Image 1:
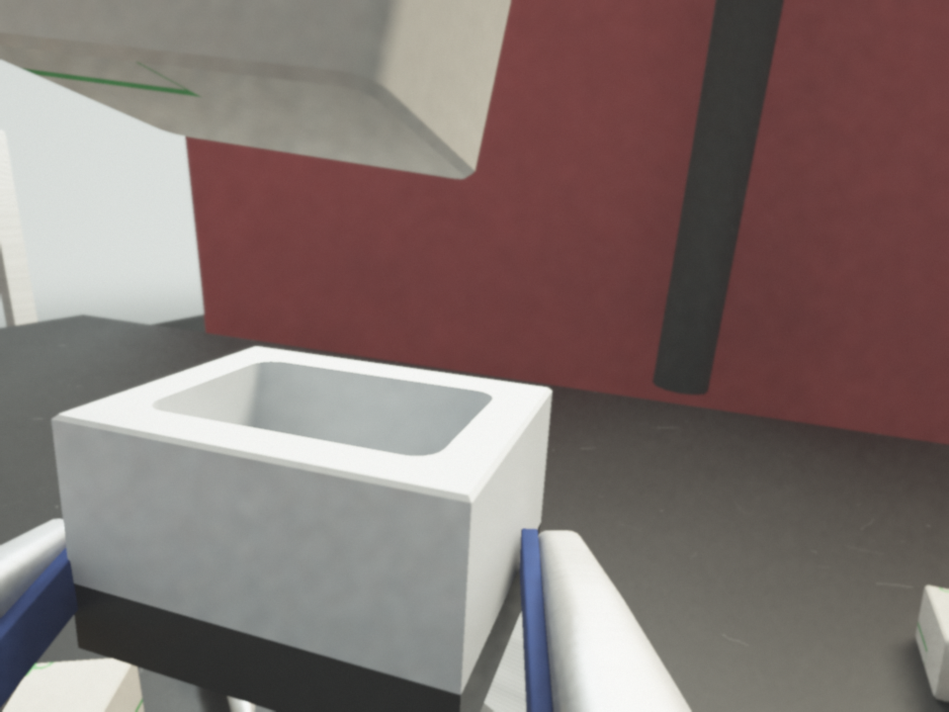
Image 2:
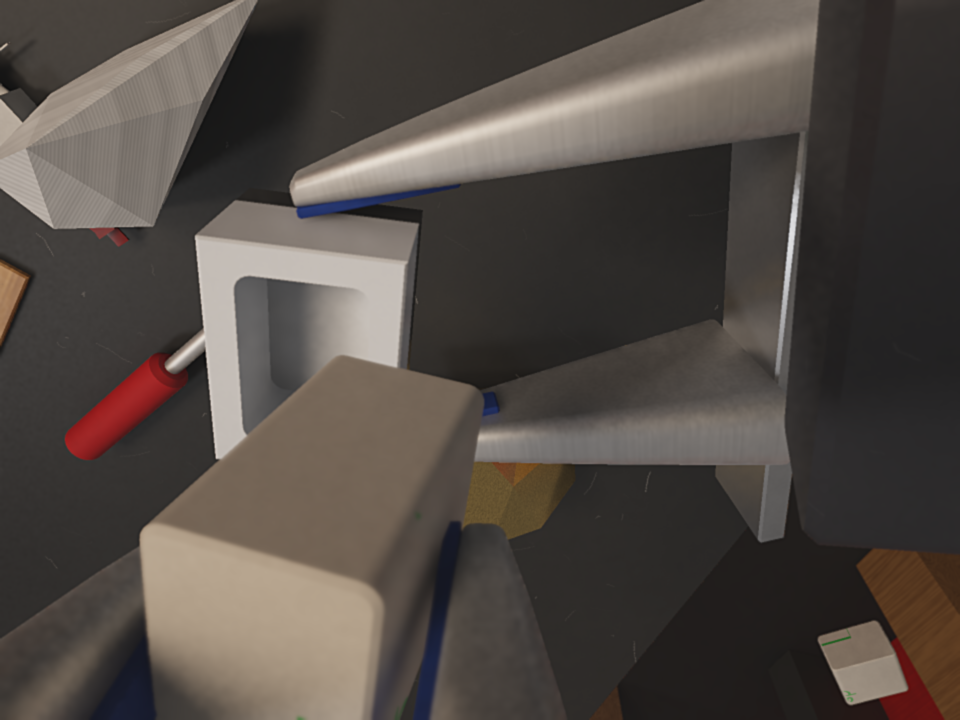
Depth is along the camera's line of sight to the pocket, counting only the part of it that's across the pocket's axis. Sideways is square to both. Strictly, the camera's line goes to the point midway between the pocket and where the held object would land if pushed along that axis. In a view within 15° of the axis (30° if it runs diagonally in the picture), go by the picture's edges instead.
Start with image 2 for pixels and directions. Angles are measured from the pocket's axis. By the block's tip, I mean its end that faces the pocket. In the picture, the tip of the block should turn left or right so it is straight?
left

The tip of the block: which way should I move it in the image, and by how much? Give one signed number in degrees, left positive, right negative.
14°

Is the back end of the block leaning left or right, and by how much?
Left, 14°

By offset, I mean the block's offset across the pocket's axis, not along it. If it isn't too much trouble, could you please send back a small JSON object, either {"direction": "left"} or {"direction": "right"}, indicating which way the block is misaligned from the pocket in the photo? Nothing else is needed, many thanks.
{"direction": "right"}

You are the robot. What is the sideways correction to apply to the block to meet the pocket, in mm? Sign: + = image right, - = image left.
-15.9 mm

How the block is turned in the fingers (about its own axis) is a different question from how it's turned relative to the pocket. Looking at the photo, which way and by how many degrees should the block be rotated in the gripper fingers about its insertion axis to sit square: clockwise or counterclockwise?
counterclockwise, 10°

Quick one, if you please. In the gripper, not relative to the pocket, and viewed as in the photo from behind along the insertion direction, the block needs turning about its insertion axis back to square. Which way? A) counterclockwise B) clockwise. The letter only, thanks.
A

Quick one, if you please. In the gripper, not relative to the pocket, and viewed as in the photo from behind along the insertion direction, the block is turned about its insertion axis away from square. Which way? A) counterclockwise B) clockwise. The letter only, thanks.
B

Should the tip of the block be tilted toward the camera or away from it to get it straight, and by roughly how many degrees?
Toward the camera, 3°

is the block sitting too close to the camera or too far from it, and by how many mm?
too close to the camera, 7.0 mm

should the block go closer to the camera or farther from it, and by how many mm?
farther from the camera, 7.0 mm

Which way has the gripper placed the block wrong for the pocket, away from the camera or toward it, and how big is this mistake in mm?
Toward the camera, 7.0 mm.
